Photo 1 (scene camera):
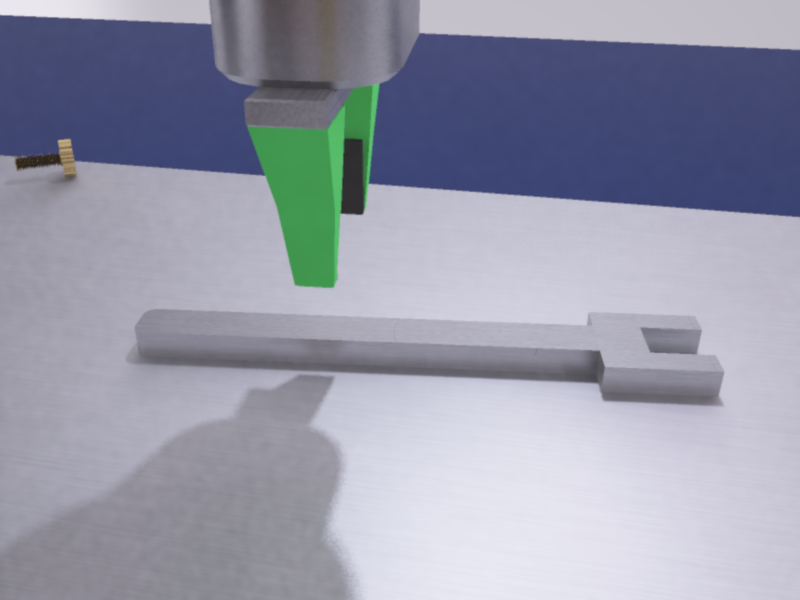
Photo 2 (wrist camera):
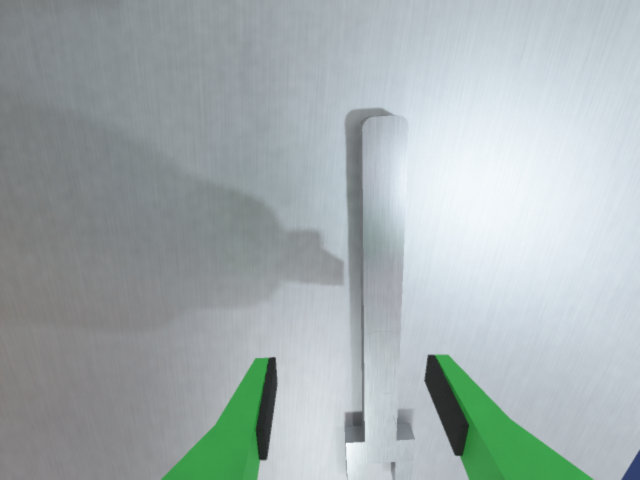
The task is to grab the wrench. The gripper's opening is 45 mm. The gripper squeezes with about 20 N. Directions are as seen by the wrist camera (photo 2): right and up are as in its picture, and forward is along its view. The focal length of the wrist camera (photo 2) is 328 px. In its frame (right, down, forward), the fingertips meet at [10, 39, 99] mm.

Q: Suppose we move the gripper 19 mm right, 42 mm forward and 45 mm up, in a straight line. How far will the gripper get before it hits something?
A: About 56 mm

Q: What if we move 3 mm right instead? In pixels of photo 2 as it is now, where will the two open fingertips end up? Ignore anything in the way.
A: [286, 369] and [435, 367]

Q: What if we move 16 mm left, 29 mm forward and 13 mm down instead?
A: [245, 372] and [360, 370]

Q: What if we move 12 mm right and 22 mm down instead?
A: [316, 441] and [465, 438]

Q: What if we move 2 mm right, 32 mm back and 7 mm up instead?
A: [268, 395] and [487, 391]

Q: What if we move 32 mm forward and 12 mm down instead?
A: [287, 368] and [399, 366]

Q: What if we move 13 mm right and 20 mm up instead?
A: [320, 302] and [468, 300]
